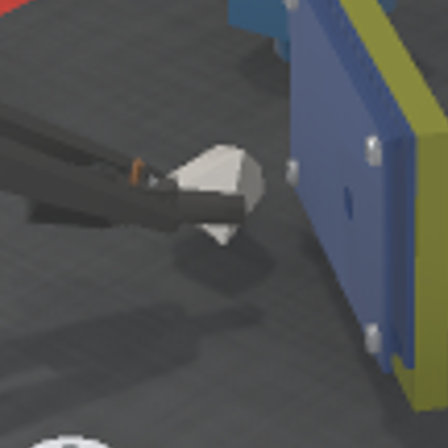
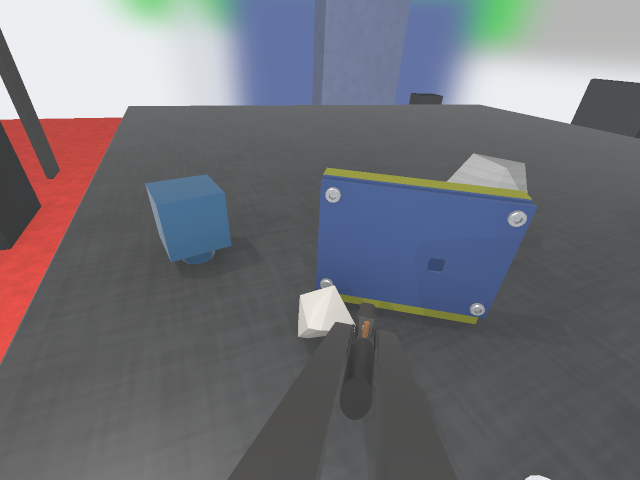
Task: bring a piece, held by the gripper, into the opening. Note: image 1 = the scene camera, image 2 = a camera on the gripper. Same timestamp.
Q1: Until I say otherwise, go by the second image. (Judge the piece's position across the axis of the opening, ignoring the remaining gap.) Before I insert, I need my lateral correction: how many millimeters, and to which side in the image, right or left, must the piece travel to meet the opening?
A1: 30 mm, right
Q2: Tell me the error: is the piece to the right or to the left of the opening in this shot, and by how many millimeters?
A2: To the left, 30 millimeters
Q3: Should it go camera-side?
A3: Yes.
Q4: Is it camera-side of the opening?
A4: No.
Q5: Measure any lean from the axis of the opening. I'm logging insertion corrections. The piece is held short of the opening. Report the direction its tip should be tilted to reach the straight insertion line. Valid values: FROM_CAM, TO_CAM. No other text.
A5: TO_CAM
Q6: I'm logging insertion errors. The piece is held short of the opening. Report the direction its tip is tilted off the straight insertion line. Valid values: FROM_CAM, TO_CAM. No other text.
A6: FROM_CAM
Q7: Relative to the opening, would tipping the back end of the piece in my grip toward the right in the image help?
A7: No
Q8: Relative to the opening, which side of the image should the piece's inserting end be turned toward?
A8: Right
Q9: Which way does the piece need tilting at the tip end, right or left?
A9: Right
